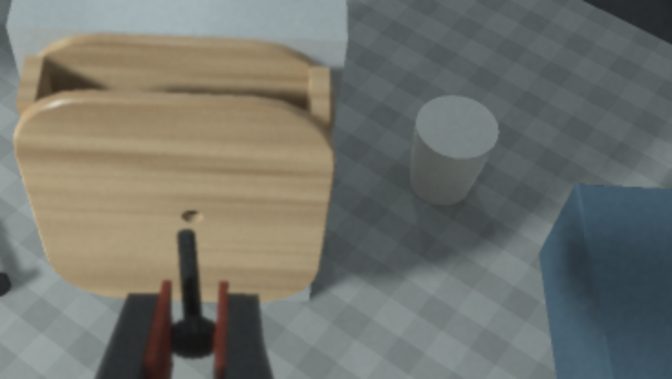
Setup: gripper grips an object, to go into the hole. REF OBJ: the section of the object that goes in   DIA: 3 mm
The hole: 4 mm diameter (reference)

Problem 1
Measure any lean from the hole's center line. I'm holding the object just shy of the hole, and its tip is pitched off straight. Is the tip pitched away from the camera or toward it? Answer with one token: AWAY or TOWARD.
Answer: AWAY
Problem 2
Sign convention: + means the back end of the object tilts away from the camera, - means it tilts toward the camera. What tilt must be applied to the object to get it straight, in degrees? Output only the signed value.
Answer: +5
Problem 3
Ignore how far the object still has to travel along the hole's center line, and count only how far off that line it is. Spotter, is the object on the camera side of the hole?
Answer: Yes
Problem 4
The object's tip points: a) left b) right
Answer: a
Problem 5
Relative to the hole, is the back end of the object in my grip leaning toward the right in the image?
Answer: Yes
